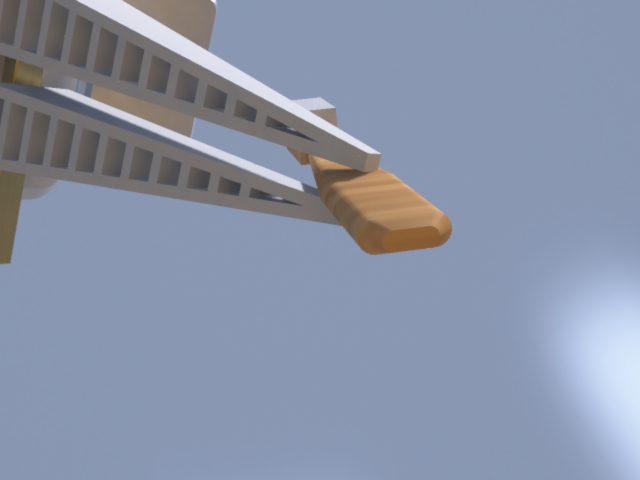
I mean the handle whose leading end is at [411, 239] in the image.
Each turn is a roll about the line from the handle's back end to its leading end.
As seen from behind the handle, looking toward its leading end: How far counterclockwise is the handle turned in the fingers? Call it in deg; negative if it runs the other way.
-18
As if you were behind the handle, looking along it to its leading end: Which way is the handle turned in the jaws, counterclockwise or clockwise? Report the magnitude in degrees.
Clockwise, 18 deg
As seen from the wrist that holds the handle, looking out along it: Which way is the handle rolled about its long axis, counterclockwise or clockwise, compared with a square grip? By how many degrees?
Clockwise, 18 deg
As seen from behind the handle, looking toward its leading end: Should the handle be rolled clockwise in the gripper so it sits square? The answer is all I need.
No
